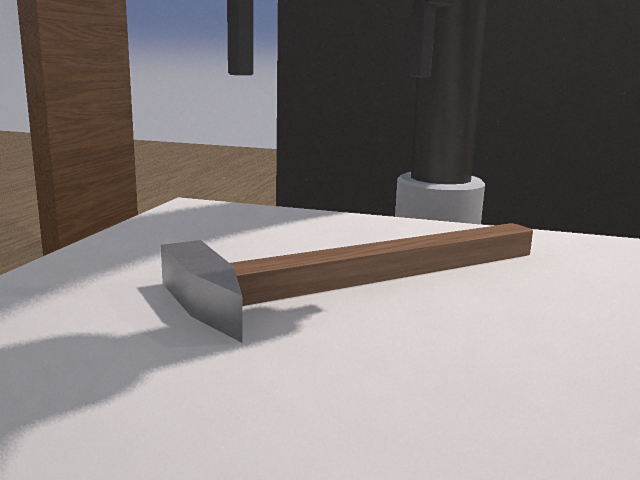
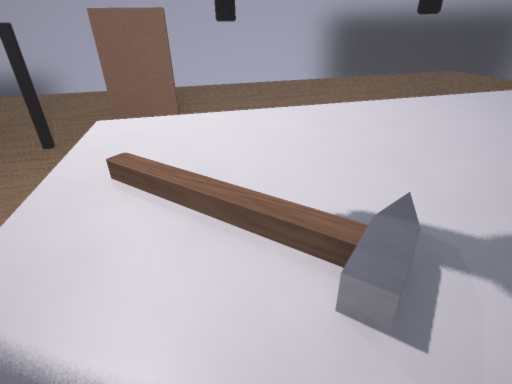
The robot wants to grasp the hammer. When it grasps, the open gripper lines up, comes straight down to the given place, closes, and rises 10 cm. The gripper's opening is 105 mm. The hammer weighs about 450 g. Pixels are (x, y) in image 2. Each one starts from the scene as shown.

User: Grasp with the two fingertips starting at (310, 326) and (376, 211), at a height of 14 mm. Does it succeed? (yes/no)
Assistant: yes

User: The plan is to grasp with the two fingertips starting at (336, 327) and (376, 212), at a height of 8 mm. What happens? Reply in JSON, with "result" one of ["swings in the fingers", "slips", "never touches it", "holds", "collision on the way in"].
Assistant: {"result": "holds"}

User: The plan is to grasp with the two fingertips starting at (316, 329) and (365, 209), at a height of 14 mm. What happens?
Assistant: It's held firmly, and lifts cleanly.
